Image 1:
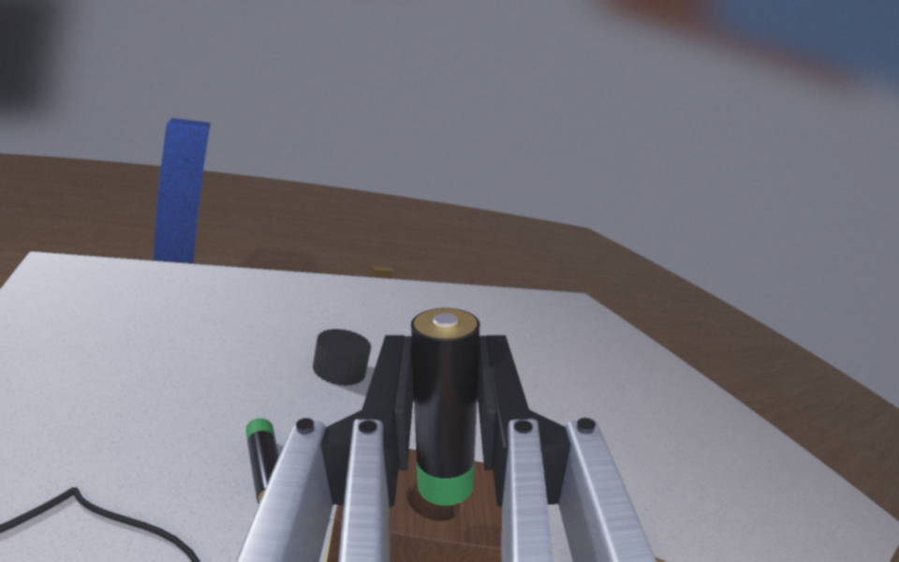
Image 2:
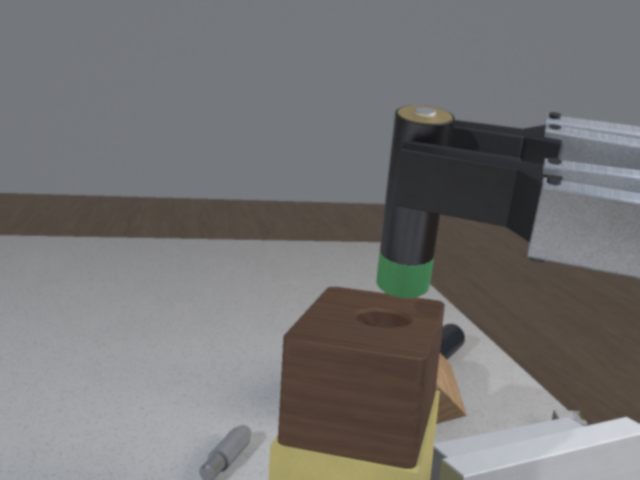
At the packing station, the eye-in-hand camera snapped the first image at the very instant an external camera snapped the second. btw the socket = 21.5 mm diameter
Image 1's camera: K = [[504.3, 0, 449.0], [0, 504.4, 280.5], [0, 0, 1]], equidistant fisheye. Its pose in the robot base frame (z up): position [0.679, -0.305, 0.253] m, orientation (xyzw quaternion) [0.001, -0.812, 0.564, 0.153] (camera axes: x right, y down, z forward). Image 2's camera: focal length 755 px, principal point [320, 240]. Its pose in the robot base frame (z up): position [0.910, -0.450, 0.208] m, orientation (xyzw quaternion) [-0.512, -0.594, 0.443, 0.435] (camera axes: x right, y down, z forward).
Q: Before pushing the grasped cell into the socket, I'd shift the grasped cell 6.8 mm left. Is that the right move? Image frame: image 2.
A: Not yet. Swing the grasped cell's tail end 15 degrees away from the camera, pivoting on its tip. Then make that move, and guide it straight in.
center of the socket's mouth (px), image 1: [435, 499]
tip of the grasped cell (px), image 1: [445, 485]
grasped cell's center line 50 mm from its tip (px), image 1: [445, 377]
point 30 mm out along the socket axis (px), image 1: [454, 443]
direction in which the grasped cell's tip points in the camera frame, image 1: [0.00, 0.92, 0.39]
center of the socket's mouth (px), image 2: [382, 317]
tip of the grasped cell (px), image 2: [402, 284]
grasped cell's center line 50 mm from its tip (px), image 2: [418, 166]
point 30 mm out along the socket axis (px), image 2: [388, 244]
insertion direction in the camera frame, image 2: [-0.06, 0.97, 0.23]
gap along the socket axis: 14.6 mm
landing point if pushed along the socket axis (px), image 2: [399, 319]
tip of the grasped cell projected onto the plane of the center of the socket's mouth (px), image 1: [436, 511]
